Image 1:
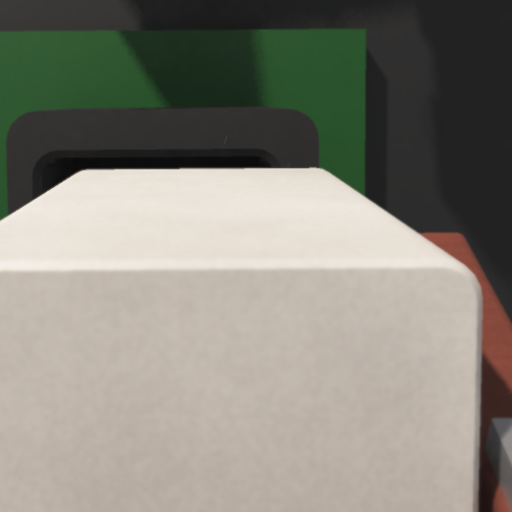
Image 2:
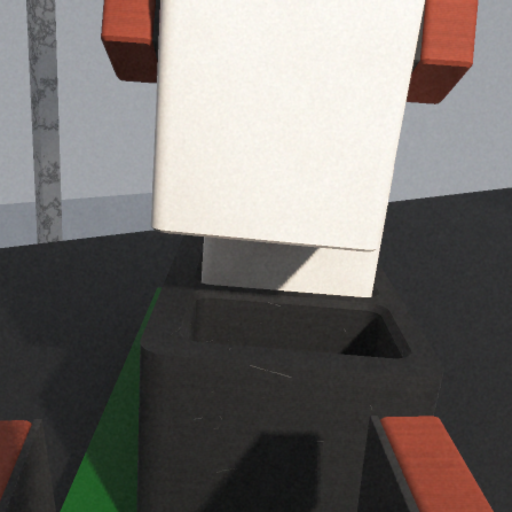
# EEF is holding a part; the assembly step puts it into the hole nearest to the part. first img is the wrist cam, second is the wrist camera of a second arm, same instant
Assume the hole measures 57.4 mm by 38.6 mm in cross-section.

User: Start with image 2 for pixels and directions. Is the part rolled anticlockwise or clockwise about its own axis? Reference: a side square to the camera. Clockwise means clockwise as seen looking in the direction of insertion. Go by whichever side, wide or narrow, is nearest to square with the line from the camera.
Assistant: anticlockwise
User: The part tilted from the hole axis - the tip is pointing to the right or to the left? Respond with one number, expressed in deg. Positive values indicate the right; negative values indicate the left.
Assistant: -1
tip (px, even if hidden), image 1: (202, 256)
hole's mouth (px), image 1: (158, 235)
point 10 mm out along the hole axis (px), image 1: (156, 242)
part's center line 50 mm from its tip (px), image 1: (200, 328)
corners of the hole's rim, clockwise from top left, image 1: (39, 158), (274, 156), (274, 310), (43, 313)
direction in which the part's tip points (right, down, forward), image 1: [0.00, -0.09, 1.00]
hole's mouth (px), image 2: (291, 320)
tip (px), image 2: (262, 226)
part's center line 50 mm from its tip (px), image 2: (286, 18)
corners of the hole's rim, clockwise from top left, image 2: (197, 290), (380, 305), (407, 356), (185, 338)
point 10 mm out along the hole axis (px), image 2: (295, 286)
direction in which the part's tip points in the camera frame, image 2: [-0.08, 0.91, 0.40]
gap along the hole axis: 26 mm
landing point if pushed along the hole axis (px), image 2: (254, 317)
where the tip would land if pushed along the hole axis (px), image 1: (201, 235)
